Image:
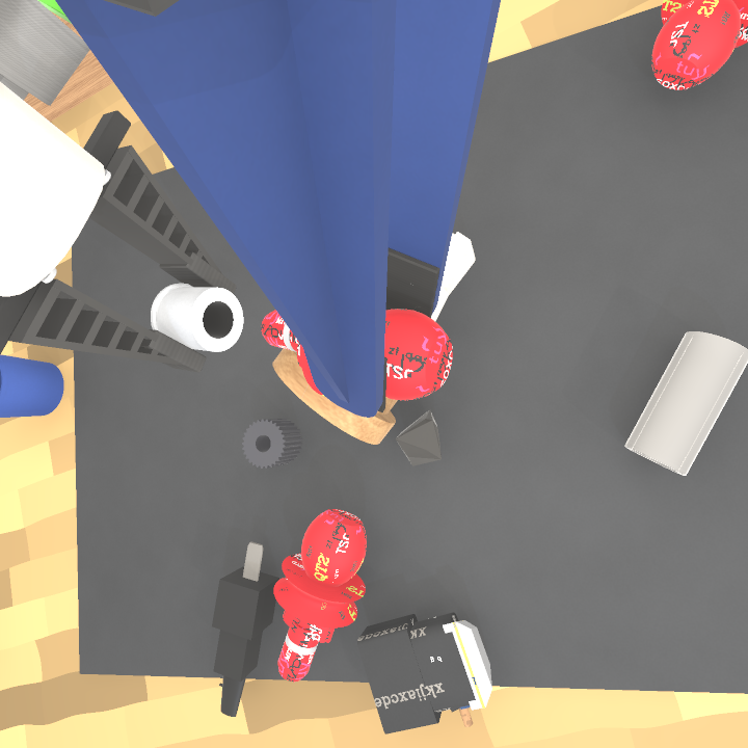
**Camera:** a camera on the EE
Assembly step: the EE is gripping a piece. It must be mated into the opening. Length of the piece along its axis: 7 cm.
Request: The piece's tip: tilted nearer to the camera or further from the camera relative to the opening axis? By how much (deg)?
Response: 3 degrees further
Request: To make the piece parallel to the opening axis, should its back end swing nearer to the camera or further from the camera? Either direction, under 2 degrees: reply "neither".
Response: Further
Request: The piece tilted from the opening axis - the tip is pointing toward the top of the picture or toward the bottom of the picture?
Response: Up
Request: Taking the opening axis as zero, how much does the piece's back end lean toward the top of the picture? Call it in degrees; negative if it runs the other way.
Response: -5
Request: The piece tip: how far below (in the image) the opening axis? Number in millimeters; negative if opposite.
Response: 1.0
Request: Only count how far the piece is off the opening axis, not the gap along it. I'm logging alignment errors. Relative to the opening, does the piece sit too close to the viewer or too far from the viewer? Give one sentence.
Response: It sits too far from the viewer.
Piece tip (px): x=272, y=326
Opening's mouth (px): x=218, y=320
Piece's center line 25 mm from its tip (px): x=322, y=337
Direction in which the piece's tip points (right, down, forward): [-0.81, -0.19, 0.55]
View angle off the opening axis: 39 degrees
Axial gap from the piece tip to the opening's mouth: 27.9 mm
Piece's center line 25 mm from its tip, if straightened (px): x=325, y=330
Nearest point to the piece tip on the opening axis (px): x=269, y=323
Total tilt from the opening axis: 6 degrees
